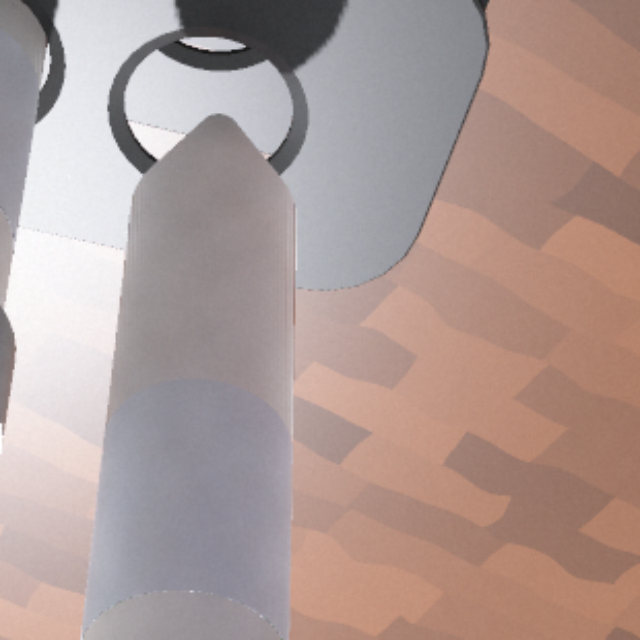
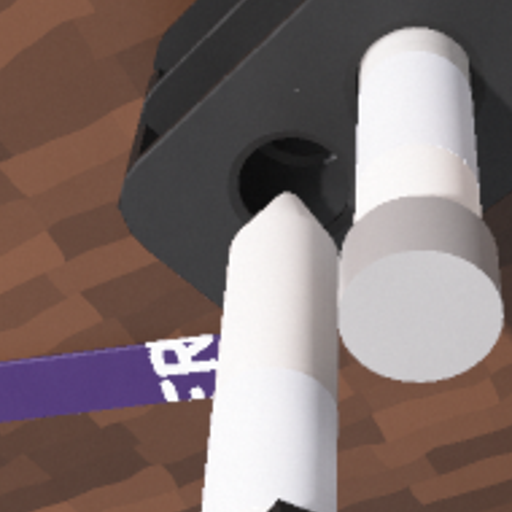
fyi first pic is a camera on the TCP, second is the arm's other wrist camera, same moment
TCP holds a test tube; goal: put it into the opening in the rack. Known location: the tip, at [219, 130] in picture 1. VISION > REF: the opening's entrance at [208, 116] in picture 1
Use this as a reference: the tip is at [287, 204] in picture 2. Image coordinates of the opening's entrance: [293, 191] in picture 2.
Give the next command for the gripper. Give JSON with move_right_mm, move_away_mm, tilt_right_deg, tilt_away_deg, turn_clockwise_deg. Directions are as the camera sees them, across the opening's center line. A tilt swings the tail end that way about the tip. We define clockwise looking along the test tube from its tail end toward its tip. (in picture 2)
{"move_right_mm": 0.7, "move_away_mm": -1.0, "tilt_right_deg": -1, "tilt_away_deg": 0, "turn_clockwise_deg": 0}
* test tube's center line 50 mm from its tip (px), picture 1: [197, 459]
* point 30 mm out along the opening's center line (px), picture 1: [196, 301]
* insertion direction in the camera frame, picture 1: [-0.01, -0.77, 0.64]
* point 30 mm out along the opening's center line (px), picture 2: [282, 307]
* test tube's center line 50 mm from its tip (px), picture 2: [275, 420]
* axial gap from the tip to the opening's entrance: 0.23 cm
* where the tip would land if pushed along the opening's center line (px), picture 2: [288, 195]
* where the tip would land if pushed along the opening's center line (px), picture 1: [220, 118]
